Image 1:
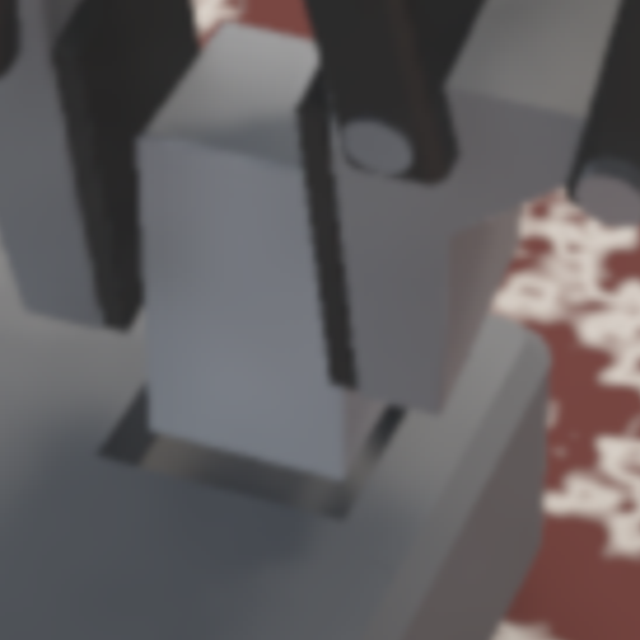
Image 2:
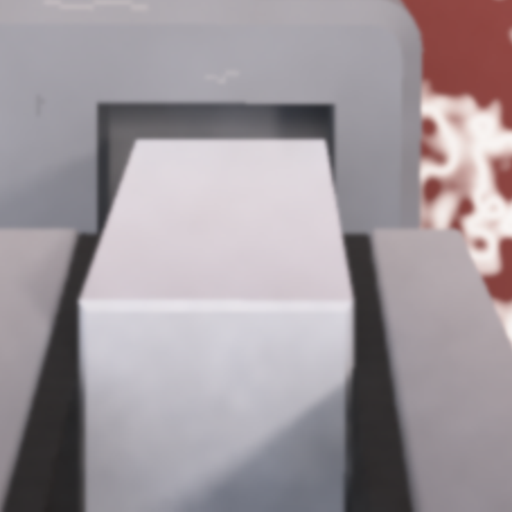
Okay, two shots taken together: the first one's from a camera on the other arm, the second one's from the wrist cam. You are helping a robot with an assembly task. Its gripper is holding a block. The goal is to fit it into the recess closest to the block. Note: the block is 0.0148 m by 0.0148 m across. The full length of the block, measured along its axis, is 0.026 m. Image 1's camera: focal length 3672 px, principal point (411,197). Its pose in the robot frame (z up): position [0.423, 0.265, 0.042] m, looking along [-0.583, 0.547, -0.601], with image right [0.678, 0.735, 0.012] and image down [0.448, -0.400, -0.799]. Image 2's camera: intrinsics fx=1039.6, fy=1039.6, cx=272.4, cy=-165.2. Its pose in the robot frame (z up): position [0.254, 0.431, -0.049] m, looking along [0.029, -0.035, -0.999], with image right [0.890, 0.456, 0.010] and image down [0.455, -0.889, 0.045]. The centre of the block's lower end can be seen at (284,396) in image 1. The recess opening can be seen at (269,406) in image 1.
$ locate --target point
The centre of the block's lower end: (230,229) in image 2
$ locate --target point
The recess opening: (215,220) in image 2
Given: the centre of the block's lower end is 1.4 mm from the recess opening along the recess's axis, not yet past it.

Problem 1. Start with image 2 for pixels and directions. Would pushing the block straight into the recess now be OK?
Yes. It's lined up and straight, so slide it straight in.
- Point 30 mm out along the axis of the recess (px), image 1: (264,66)
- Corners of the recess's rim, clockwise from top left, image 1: (200,299), (438,358), (344,521), (94,455)
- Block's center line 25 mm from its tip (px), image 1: (281,114)
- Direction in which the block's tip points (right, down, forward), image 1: [-0.01, 0.80, 0.60]
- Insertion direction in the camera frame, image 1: [-0.01, 0.80, 0.60]
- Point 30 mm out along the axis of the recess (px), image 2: (189,459)
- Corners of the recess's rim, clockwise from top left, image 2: (96,102), (335,103), (333,336), (96,336)
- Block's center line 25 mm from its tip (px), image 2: (216,421)
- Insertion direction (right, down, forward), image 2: [-0.01, -0.04, 1.00]
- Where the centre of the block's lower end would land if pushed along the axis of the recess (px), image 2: (231,222)
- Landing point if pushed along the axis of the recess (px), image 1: (284,411)
